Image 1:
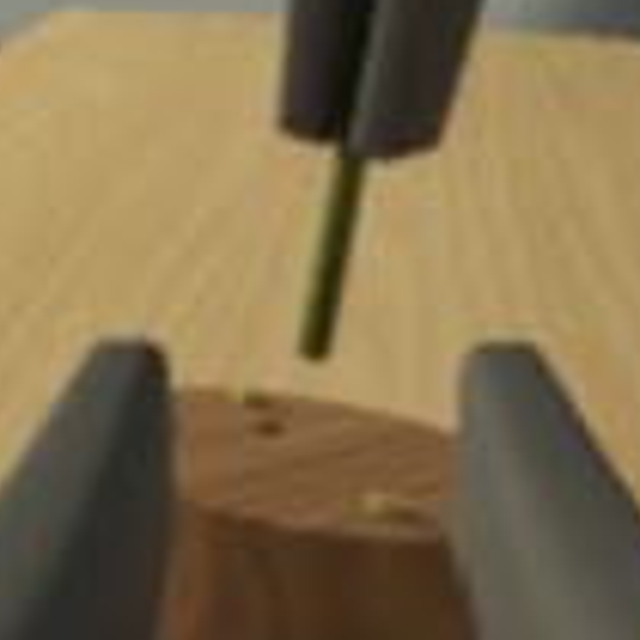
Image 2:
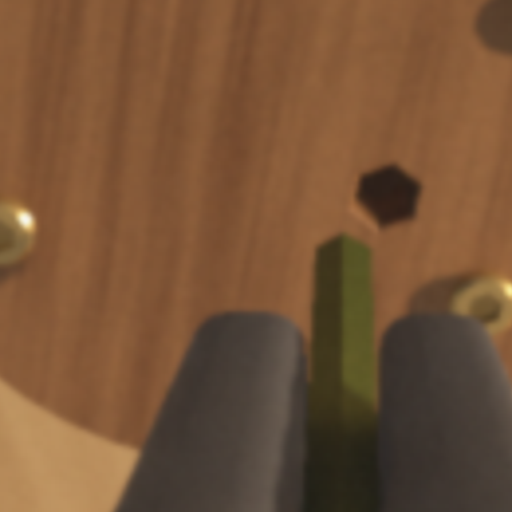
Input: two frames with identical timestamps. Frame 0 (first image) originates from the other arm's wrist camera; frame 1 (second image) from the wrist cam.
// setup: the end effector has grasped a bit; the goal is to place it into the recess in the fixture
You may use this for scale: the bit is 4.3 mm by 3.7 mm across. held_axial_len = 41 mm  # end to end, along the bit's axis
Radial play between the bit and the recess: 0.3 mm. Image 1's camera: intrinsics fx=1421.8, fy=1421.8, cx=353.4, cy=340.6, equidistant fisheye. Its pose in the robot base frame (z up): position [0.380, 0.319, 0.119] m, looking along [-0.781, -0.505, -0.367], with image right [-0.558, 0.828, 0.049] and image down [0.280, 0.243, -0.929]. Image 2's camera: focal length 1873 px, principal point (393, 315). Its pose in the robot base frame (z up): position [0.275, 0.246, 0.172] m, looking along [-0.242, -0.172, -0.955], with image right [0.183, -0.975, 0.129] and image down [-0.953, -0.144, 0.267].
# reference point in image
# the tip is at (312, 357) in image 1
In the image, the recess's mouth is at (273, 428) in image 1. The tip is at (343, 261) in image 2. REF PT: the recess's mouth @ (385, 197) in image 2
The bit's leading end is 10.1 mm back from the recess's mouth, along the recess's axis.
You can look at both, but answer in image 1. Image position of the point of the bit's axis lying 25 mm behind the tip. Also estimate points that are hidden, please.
(351, 158)
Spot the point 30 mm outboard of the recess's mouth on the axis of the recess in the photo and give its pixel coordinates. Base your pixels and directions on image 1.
(312, 190)
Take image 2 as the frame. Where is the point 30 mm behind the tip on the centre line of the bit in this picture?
(341, 465)
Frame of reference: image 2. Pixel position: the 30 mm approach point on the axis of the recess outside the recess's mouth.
(429, 416)
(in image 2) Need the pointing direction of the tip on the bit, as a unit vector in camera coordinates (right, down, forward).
[-0.02, -0.37, 0.93]
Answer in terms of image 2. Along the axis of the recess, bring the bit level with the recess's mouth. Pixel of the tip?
(334, 198)
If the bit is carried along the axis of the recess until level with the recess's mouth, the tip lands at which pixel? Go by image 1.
(299, 435)
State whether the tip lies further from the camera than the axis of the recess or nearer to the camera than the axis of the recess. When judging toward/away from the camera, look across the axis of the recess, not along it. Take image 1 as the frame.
nearer
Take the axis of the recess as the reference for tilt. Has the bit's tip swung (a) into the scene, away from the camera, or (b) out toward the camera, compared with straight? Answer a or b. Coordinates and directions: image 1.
a
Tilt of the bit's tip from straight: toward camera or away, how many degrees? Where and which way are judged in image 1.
Away, 7°
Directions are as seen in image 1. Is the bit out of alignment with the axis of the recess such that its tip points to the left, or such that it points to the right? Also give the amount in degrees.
left, 1°
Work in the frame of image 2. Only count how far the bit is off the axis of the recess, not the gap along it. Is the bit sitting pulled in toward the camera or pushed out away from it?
Pulled in toward the camera, 0.6 mm.
